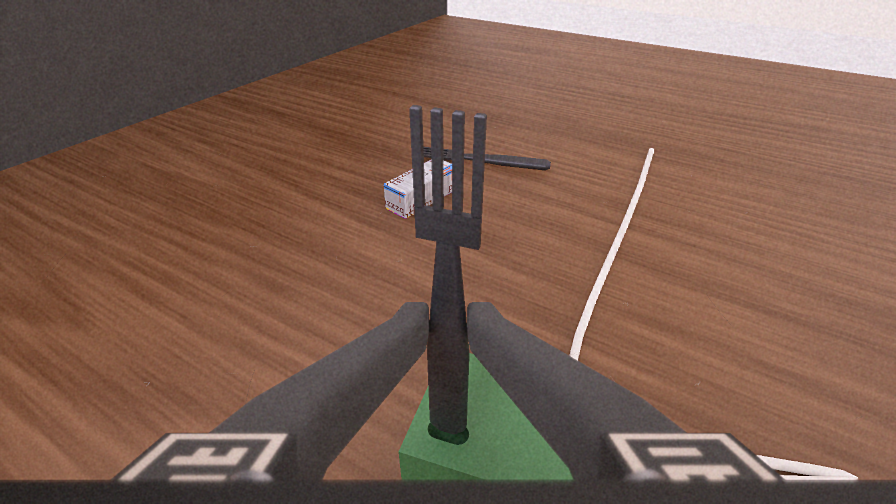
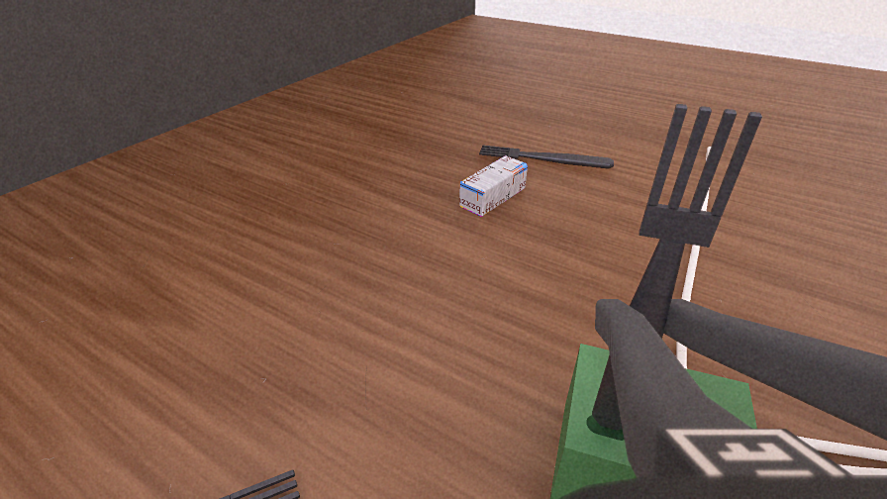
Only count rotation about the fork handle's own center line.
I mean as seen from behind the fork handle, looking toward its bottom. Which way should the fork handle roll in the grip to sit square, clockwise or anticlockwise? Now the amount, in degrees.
19° anticlockwise

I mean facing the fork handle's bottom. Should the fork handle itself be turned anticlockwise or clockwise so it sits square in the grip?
Clockwise
